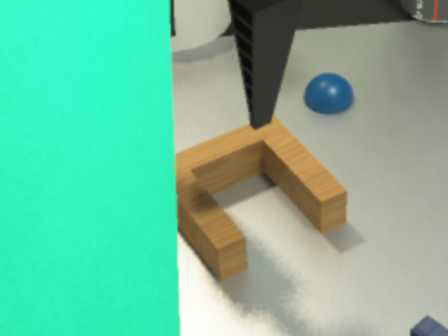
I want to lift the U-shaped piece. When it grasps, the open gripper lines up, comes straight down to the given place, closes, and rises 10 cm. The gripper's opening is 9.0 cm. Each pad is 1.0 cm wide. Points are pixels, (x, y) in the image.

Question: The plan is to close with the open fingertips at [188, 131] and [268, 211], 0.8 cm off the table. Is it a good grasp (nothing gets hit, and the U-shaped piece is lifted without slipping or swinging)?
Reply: Yes
